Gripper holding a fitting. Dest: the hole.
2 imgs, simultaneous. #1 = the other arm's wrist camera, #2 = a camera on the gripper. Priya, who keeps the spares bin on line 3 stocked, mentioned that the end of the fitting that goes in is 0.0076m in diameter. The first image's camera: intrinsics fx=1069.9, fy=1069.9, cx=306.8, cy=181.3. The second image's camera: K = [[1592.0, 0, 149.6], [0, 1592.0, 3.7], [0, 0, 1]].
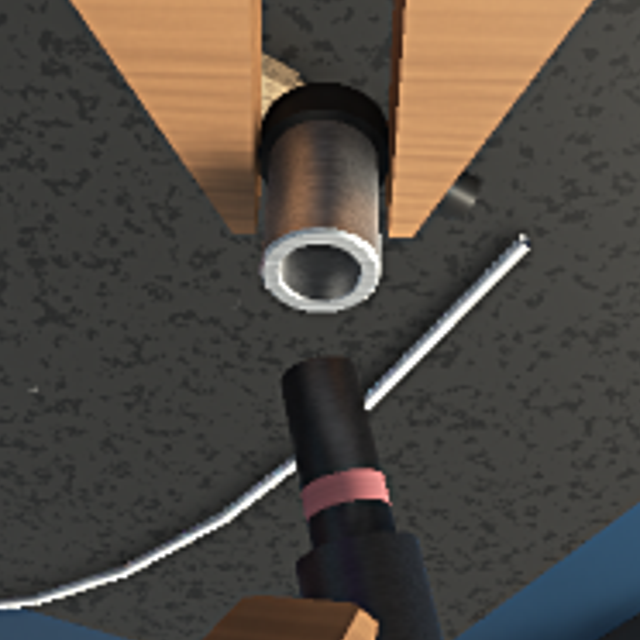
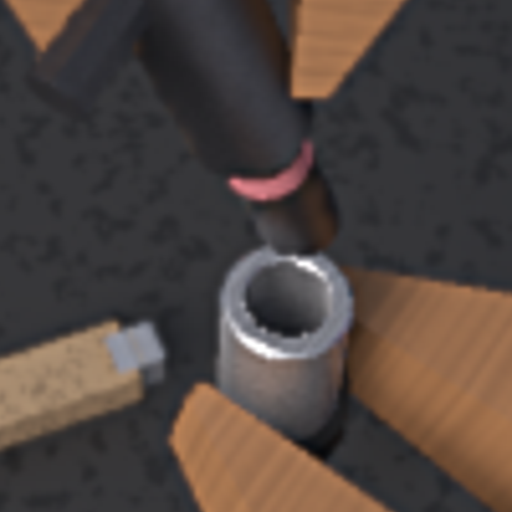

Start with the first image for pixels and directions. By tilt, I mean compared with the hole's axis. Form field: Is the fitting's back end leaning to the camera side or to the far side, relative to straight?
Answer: The back end leans 14° to the far side.
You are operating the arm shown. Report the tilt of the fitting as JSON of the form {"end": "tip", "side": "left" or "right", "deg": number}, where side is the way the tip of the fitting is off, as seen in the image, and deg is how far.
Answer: {"end": "tip", "side": "left", "deg": 13}
